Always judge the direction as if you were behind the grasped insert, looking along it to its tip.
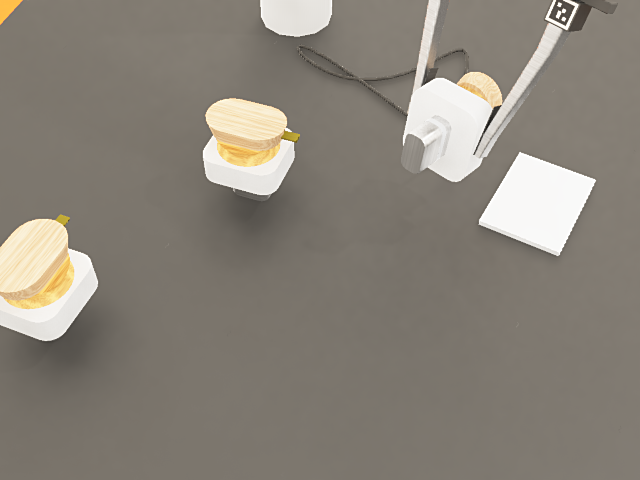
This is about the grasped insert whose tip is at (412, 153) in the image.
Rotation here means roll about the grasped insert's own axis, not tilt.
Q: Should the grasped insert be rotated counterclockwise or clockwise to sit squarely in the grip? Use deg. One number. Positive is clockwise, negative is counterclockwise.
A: 1
